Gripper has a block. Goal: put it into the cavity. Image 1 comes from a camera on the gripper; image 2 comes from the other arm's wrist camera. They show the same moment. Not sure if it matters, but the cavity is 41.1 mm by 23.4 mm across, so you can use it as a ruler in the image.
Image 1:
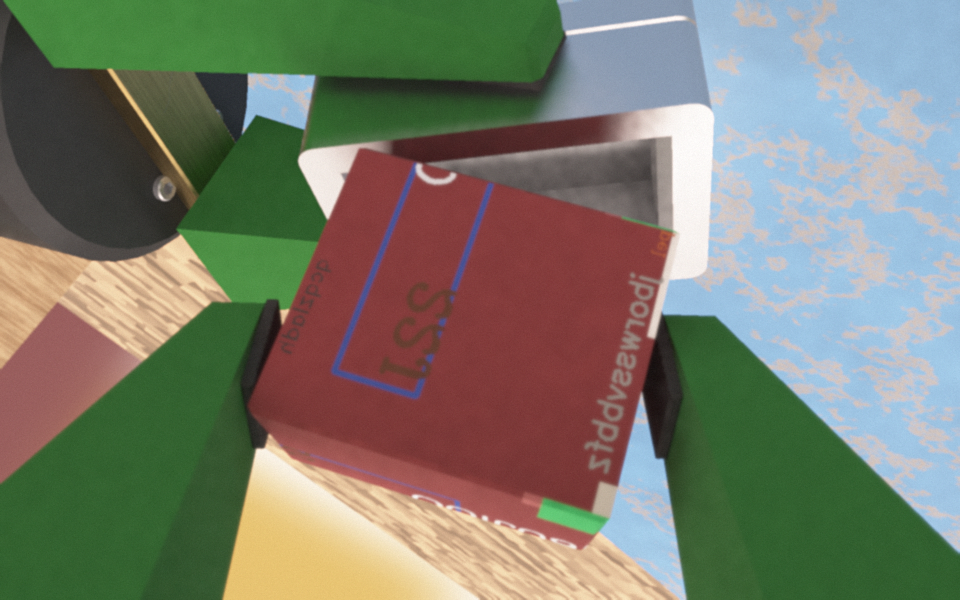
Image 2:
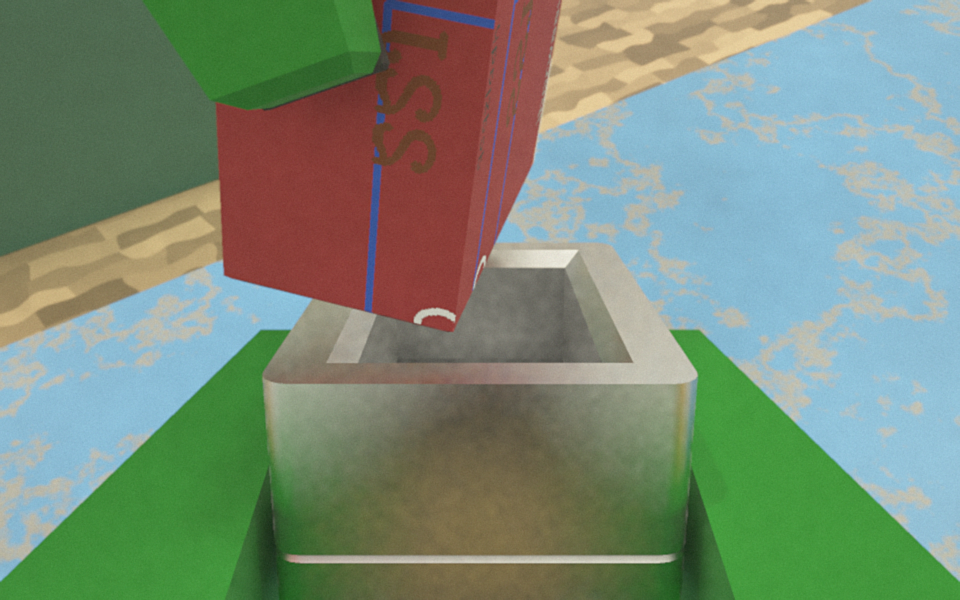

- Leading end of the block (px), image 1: (514, 229)
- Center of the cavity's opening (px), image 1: (516, 219)
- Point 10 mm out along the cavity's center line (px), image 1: (516, 274)
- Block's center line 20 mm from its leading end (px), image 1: (468, 366)
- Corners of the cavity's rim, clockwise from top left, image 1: (358, 181), (657, 147), (660, 253), (401, 277)
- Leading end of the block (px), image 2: (402, 214)
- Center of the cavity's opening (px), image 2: (480, 294)
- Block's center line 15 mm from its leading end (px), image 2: (413, 86)
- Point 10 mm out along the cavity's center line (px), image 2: (480, 207)
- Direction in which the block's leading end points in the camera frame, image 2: [-0.12, 0.82, 0.55]
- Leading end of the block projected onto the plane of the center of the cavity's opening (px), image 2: (404, 291)
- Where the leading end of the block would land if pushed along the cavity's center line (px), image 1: (514, 179)
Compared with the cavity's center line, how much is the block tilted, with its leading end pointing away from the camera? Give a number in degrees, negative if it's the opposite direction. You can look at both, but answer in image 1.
-10.2
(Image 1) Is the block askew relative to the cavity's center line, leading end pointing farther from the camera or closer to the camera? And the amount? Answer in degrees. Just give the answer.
10.2° closer
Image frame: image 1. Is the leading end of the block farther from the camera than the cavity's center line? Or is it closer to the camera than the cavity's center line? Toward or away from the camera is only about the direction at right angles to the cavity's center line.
Closer
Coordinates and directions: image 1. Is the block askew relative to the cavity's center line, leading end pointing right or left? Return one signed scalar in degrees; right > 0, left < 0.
16.1
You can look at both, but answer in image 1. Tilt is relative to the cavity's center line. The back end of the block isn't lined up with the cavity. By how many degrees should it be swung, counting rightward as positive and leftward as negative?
+16.1°
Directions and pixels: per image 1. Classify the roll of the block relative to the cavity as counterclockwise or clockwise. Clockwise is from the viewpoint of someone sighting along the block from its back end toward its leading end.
Clockwise
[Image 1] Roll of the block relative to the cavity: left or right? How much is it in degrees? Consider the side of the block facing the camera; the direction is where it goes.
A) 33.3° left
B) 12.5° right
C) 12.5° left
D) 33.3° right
B
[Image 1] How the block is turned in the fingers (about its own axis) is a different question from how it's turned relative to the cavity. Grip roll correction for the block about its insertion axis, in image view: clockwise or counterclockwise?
clockwise
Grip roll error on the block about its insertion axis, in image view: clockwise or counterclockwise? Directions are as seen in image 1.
counterclockwise
